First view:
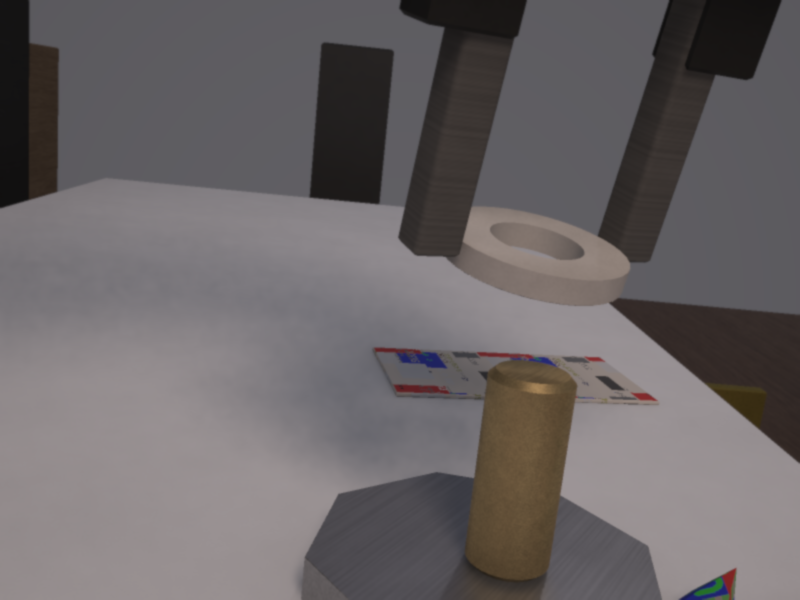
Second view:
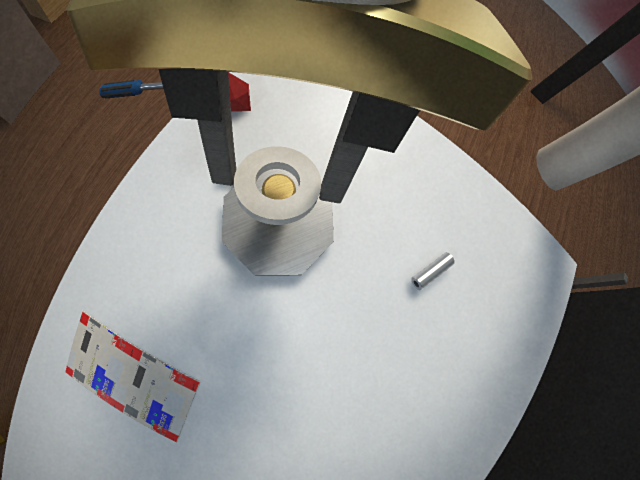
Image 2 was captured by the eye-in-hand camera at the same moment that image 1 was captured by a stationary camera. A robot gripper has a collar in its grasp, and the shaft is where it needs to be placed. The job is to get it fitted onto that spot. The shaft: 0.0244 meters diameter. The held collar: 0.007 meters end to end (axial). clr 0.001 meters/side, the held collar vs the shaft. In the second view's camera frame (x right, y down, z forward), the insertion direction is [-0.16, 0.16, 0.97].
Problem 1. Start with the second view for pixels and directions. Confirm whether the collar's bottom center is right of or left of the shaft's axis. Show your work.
Bottom at [277, 186], shaft at [278, 188]
Gap along the axis ≈ 27.9 mm
Pushed straight on, it lands at [276, 200]
Its miss has a component of 1.8 px left
Scale that way ≈ 1.43 px/mm
Offset = 1.8 / 1.43 = 1.3 mm
=> left
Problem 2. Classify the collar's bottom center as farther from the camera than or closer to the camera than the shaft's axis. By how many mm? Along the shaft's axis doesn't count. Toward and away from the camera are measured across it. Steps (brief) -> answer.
The second view: bottom at [277, 186], shaft at [278, 188]
The first view: bottom at [529, 264], shaft at [533, 371]
Let g be the gap along the axis, d the offset away from the second view's camera, and s the offset to the right in the second view
s ≈ -1.2 mm
In the second view it looks 1.2 mm out along the axis: 0.34 g + 0.94 d + 0.01 s = 1.2
In the first view it looks 28.8 mm out along the axis: 0.96 g - 0.21 d - 0.2 s = 28.8
Solving: g = 27.8 mm, d = -8.8 mm
=> 8.8 mm closer
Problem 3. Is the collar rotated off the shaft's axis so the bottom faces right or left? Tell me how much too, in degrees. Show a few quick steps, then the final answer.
Bottom at [277, 186]
10 mm back along its center line: [278, 177]
If it were straight, that would be at [277, 180]
The difference has a component of 0.1 px right
At about 1.74 px/mm, that's 0.1 / 1.74 = 0.1 mm
Its top leans asin(0.1 / 10) = 1° that way, so its bottom points left
=> 1° left
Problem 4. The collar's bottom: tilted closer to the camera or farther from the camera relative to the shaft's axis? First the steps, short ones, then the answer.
Bottom at [277, 186]
10 mm back along its center line: [278, 177]
If it were straight, that would be at [277, 180]
The difference has a component of 3.4 px farther from the camera
At about 1.62 px/mm, that's 3.4 / 1.62 = 2.1 mm
Its top leans asin(2.1 / 10) = 12° that way, so its bottom points closer to the camera
=> closer
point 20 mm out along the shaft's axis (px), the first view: [543, 300]
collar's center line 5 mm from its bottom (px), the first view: [534, 247]
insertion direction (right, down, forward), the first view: [-0.10, 0.97, 0.22]
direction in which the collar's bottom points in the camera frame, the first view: [-0.21, 0.90, 0.39]
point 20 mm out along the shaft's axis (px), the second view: [280, 178]
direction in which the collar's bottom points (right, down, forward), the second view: [-0.17, 0.37, 0.92]
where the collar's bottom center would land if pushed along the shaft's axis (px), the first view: [516, 361]
